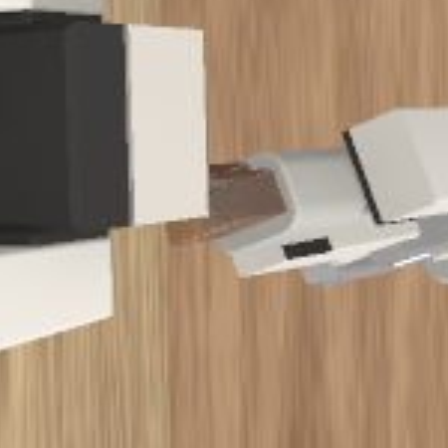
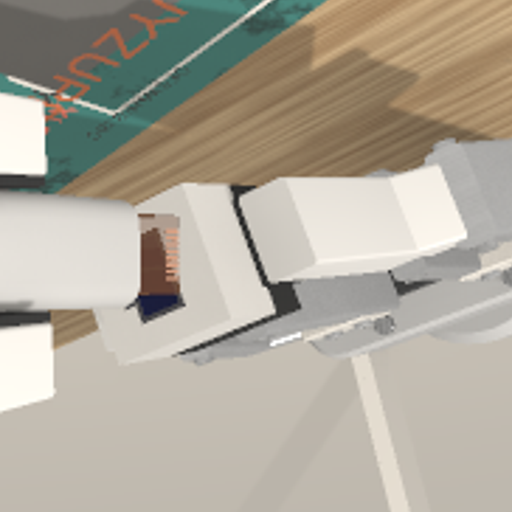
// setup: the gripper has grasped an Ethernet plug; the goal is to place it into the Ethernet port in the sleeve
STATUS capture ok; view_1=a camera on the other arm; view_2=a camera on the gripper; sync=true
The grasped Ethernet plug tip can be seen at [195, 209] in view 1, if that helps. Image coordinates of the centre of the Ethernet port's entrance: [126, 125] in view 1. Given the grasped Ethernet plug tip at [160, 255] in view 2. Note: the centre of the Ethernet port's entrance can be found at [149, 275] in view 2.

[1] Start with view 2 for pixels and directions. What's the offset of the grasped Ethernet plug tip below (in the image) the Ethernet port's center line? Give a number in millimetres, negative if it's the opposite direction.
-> -3.0

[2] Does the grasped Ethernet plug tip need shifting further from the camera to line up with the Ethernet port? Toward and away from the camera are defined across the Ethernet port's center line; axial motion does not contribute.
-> yes

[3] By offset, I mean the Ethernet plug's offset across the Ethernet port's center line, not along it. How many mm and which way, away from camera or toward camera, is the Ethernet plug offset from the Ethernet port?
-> 11.4 mm toward the camera.

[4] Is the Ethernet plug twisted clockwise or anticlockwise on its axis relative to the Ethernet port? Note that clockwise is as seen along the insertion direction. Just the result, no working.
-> clockwise

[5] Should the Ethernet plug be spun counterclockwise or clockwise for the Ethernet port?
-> Counterclockwise

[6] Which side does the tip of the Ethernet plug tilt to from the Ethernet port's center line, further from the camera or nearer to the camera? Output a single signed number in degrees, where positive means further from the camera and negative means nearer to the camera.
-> -0.3

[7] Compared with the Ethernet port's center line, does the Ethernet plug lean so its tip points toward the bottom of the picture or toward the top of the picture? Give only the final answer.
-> down

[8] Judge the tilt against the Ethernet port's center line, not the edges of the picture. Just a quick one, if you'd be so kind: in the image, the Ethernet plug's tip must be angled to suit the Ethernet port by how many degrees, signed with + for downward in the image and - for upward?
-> -2.4°
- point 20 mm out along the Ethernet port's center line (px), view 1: [208, 122]
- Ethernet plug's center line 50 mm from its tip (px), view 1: [344, 191]
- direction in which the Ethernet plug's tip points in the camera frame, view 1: [-0.55, 0.01, -0.83]
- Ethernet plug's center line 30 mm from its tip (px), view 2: [42, 252]
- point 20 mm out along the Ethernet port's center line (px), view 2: [81, 281]
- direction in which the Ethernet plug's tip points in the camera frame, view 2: [0.60, 0.02, 0.80]
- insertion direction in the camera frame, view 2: [0.59, -0.02, 0.81]
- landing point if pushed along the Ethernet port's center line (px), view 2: [209, 253]
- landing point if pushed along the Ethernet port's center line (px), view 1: [133, 217]

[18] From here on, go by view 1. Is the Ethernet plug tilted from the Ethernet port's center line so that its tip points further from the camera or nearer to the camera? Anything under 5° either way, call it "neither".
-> neither

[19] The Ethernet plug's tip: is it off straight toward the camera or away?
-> Toward, by 2.4°.

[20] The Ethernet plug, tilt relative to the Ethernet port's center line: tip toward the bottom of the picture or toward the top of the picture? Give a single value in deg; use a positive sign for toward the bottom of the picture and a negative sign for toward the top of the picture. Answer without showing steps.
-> -0.3
